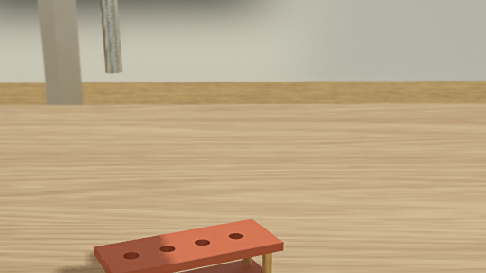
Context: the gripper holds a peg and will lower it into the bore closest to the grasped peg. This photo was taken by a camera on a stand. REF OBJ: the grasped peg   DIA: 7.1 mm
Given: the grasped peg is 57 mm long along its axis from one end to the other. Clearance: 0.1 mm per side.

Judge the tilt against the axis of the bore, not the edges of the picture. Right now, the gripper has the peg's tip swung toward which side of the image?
Right
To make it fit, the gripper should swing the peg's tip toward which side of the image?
Left
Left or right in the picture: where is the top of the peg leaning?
Left
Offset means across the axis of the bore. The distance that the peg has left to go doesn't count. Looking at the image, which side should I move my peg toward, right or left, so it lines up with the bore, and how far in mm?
Right, 3.3 mm
